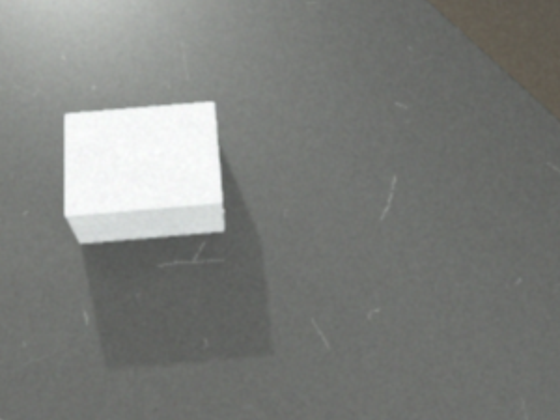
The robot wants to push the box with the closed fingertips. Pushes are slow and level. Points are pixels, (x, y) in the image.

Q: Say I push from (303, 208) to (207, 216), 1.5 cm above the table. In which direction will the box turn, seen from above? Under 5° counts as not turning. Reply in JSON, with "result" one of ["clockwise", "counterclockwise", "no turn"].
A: {"result": "clockwise"}

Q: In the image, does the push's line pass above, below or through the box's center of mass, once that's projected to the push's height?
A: Below it

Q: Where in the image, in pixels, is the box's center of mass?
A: (146, 173)

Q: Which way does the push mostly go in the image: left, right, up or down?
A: left
